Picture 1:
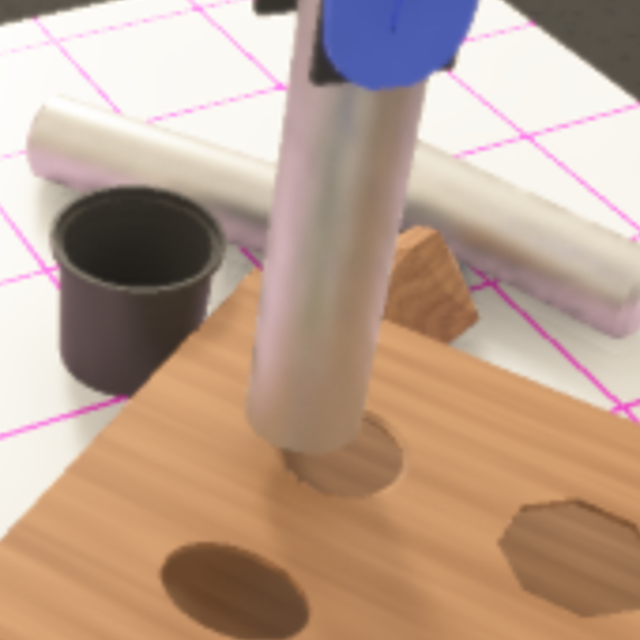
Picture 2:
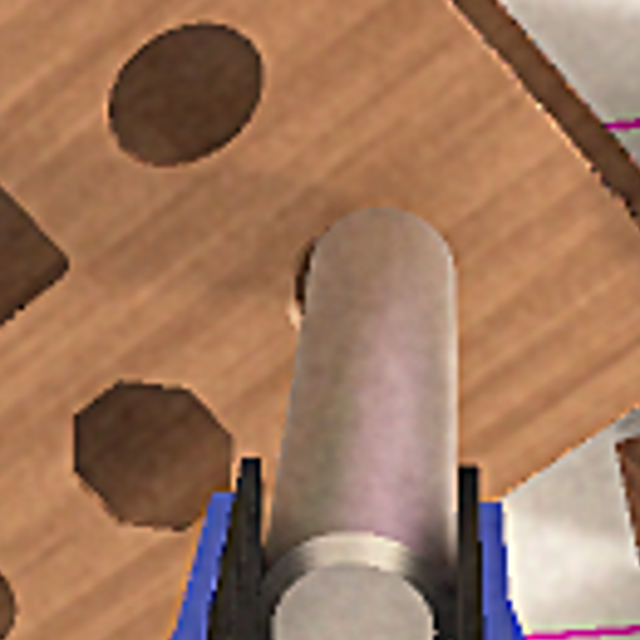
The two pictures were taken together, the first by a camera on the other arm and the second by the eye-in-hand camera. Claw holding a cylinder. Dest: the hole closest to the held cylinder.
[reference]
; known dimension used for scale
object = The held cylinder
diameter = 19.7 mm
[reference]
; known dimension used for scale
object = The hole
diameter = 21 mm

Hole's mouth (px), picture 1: [342, 449]
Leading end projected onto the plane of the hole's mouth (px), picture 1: [297, 446]
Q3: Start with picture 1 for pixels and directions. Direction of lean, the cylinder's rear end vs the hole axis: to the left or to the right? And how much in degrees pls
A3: 1° left
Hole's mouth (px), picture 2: [367, 297]
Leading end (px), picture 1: [301, 424]
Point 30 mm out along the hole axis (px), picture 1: [372, 316]
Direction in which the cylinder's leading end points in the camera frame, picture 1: [-0.01, 0.76, 0.65]
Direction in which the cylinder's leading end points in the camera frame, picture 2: [0.06, -0.35, 0.93]
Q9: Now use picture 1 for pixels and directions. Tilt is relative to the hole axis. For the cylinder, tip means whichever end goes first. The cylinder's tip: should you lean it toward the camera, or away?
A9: away
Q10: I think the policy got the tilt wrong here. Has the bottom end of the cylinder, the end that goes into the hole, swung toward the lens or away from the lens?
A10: toward
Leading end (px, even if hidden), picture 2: [382, 266]
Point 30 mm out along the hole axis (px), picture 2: [340, 400]
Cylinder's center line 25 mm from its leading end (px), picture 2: [375, 353]
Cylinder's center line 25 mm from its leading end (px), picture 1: [320, 304]
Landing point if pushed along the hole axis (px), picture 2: [386, 251]
